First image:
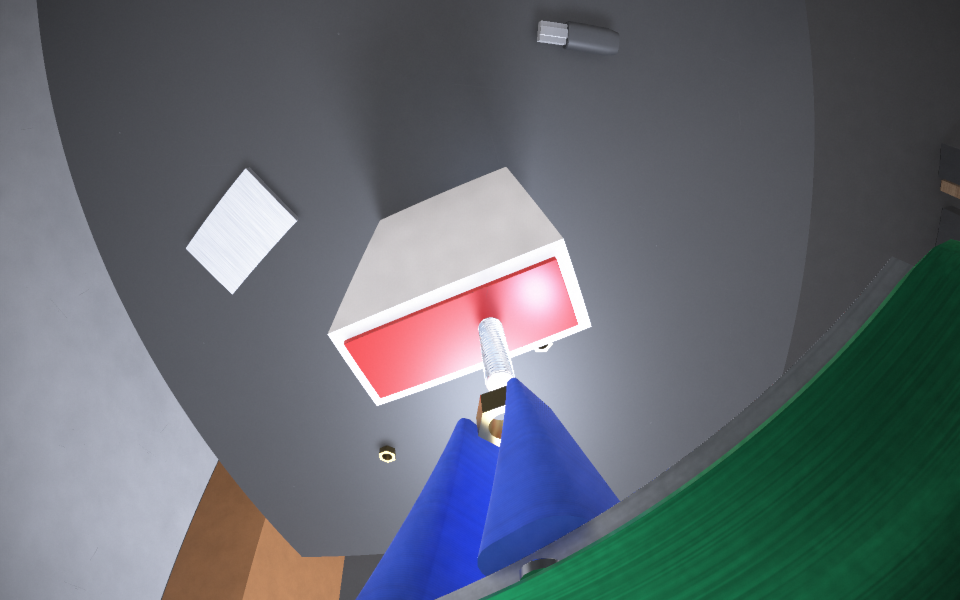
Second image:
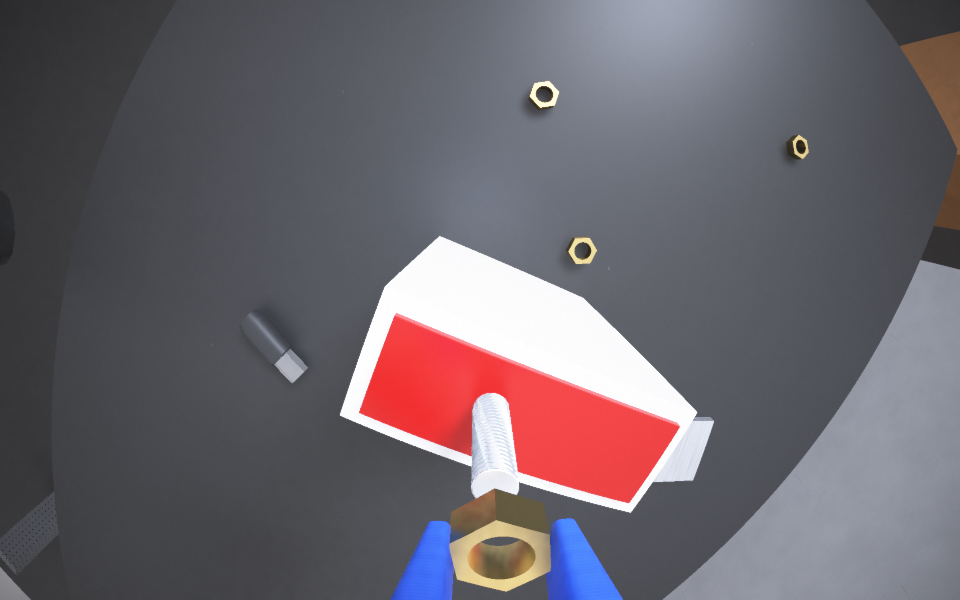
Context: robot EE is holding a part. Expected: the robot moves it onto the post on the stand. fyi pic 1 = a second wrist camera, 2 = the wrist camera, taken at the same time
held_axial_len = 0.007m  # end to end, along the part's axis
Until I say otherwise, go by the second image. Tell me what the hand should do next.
It's lined up and straight, so slide it straight on.
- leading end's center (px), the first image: [504, 407]
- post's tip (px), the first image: [500, 383]
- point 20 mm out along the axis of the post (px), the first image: [511, 438]
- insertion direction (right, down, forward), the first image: [-0.08, -0.46, 0.89]
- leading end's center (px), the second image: [499, 525]
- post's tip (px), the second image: [495, 488]
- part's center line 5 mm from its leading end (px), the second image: [501, 549]
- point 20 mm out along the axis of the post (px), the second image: [500, 583]
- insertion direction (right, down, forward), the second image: [0.00, -0.23, 0.97]
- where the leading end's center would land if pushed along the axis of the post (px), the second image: [497, 488]
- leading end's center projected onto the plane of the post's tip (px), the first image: [499, 384]
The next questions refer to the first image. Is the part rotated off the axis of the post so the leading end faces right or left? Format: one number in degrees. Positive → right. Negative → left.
0
